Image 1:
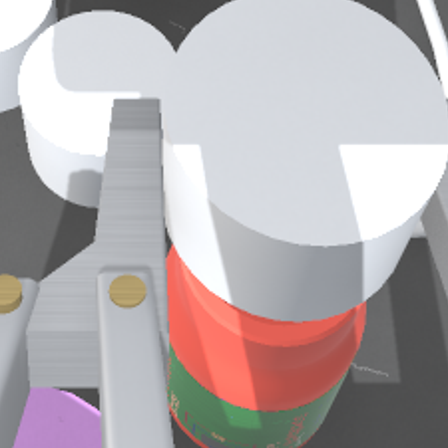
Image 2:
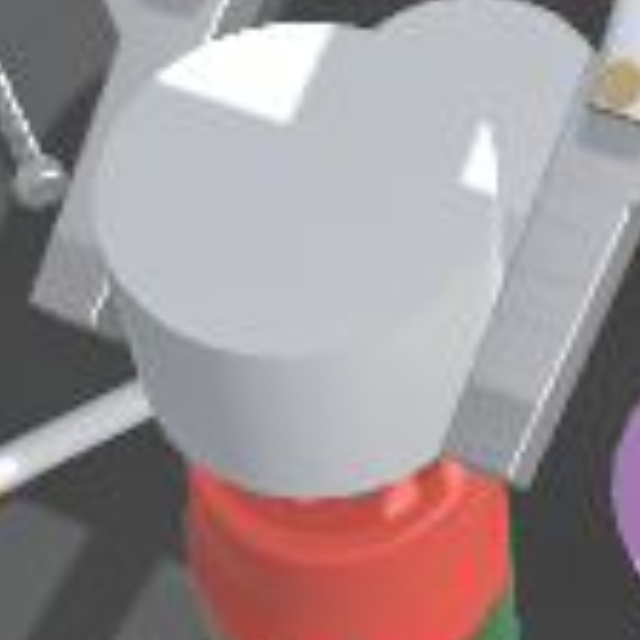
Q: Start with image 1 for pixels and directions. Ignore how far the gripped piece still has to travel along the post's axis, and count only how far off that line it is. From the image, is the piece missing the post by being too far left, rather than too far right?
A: Yes

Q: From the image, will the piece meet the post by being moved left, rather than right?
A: No

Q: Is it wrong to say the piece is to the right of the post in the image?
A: Yes
